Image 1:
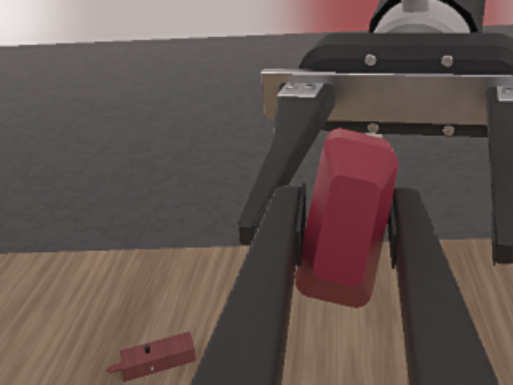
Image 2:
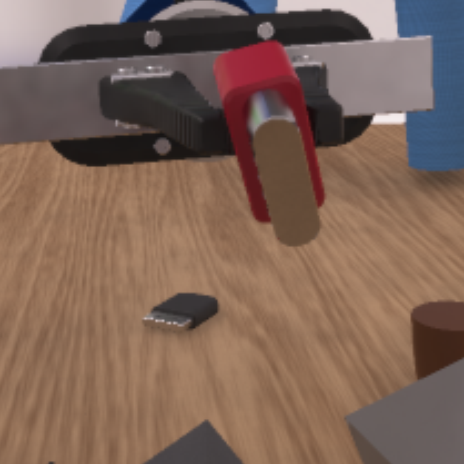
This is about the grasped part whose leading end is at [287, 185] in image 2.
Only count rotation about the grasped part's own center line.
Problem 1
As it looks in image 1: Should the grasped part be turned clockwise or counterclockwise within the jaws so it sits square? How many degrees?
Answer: Counterclockwise, 12°
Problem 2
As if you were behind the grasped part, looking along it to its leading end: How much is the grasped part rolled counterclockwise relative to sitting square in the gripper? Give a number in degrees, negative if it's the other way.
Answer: -12
